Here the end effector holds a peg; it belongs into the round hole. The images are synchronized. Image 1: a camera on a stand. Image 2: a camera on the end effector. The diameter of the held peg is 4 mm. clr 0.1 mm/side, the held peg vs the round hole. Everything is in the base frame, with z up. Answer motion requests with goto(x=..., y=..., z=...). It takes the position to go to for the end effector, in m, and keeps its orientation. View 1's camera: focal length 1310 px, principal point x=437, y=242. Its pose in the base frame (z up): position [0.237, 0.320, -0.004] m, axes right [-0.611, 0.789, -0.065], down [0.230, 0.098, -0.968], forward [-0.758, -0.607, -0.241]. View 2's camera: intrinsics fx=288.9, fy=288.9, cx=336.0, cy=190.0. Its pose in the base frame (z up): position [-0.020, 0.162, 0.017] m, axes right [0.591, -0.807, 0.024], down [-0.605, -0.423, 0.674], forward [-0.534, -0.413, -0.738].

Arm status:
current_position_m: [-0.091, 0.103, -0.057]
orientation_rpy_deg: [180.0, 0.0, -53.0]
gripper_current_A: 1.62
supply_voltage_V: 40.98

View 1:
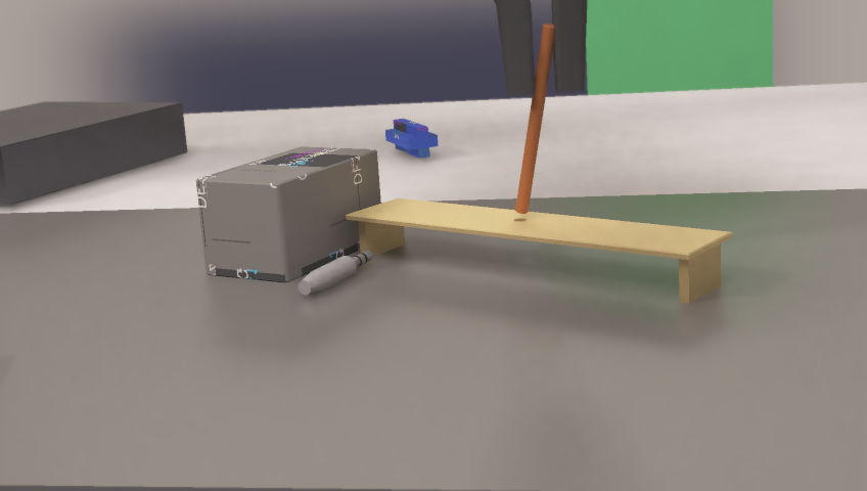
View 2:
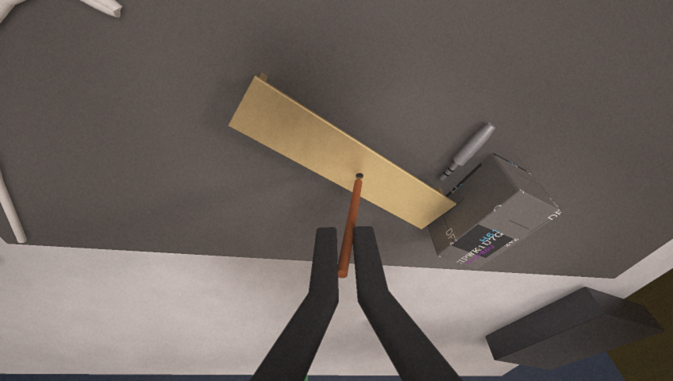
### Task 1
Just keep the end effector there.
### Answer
goto(x=-0.091, y=0.103, z=-0.057)
